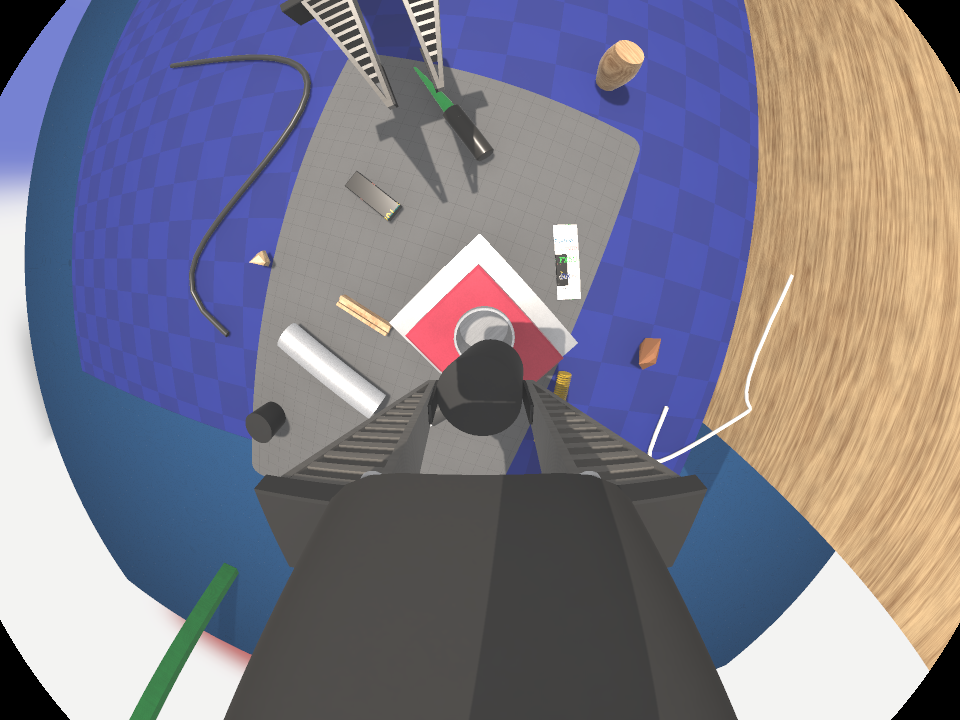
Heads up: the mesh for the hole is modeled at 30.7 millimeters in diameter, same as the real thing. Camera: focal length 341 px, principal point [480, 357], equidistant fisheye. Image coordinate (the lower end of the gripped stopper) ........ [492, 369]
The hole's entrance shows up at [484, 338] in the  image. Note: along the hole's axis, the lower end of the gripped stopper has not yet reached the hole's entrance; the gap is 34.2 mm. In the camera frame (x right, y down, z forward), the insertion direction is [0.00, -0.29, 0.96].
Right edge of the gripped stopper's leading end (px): [523, 371]
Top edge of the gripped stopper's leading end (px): [492, 339]
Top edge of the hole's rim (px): [484, 310]
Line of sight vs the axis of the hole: 14°
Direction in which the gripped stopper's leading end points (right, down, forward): [0.19, -0.29, 0.94]
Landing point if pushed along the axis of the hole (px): [490, 349]
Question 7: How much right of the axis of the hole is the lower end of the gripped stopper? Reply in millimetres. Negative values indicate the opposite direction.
3
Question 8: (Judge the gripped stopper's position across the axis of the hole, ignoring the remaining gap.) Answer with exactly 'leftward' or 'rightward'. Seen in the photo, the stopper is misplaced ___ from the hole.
rightward
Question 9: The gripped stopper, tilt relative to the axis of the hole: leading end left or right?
Right
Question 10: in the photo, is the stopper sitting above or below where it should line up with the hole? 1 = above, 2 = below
2
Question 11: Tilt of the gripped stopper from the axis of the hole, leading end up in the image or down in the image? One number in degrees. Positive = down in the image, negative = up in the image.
0
